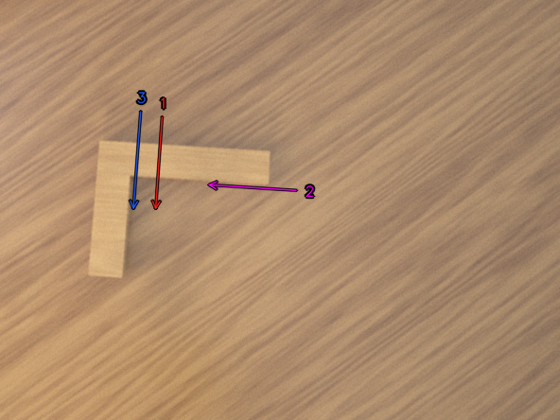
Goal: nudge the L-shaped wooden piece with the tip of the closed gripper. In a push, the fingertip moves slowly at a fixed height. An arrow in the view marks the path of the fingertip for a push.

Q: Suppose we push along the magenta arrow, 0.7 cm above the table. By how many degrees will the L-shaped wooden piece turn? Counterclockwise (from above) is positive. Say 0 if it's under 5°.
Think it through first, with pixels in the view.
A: The push goes from [296, 190] to [209, 184].
In the view, it goes mostly left.
The center of mass is at [157, 185].
The push's line passes through the center of mass.
Pushing left, through the center of mass, slides it with almost no turn.
Answer: 0
